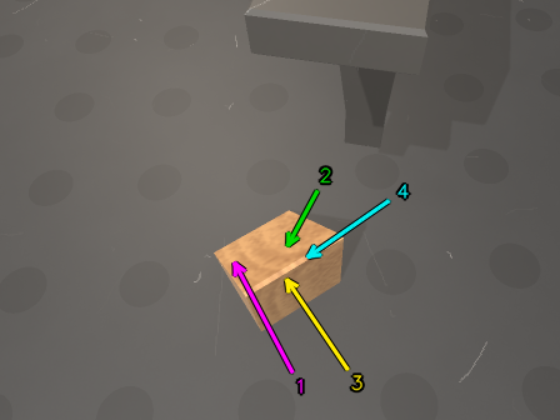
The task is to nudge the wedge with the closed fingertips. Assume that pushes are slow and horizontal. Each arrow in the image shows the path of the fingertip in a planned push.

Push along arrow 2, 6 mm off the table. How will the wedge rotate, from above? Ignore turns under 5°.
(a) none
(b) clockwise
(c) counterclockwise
c
